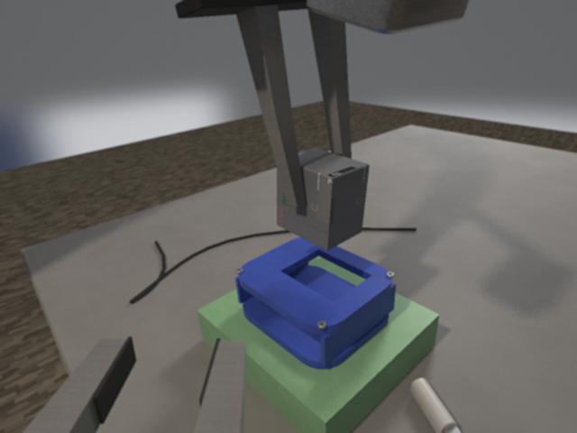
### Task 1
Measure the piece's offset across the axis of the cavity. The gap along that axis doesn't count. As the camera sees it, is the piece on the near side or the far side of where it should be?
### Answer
the far side
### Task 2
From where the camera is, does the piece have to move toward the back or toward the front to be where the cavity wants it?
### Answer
front
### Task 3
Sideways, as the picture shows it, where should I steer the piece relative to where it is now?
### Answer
Further right
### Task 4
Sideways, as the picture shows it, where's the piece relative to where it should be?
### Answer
Too far left
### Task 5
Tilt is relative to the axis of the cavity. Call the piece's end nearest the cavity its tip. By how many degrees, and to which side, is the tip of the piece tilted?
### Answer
4° to the left
